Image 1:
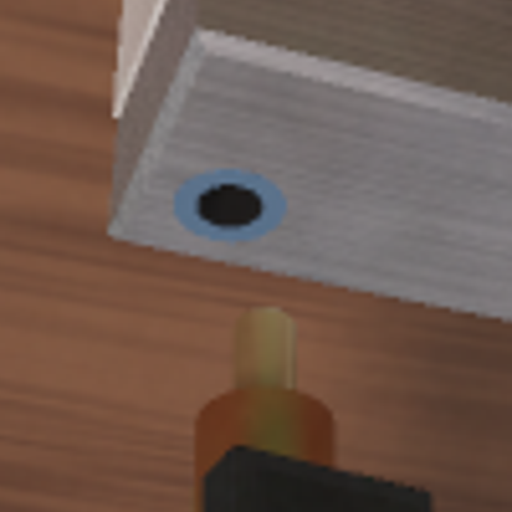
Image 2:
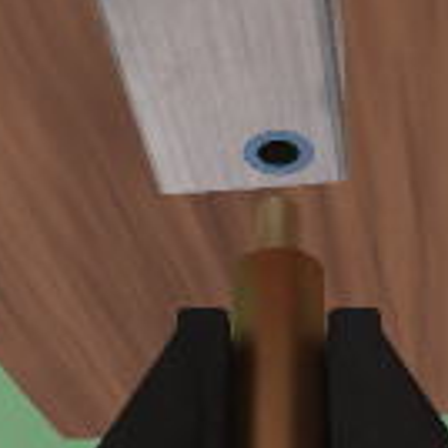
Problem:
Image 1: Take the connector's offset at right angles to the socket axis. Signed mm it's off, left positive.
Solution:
-3 mm
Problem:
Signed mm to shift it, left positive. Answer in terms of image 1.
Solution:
3 mm
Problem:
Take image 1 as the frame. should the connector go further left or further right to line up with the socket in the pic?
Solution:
further left
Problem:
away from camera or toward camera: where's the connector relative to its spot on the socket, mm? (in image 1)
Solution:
away from camera, 2 mm
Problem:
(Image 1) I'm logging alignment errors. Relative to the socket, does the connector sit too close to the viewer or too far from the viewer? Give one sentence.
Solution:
It sits too far from the viewer.
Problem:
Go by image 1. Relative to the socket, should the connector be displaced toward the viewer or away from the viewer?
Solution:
Toward the viewer
